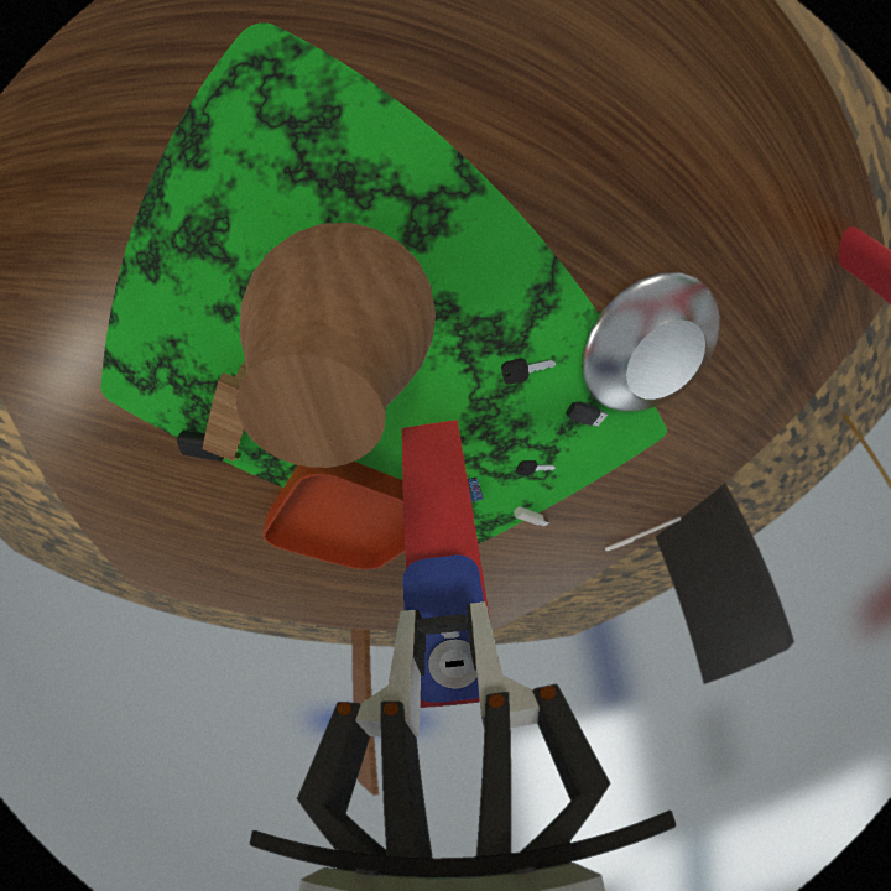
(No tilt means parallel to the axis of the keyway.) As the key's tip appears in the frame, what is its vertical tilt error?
Tip tilted up

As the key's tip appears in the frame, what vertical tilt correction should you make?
Tip tilted down

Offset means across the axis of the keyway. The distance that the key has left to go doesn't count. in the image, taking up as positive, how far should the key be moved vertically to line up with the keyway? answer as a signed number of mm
-13.0 mm
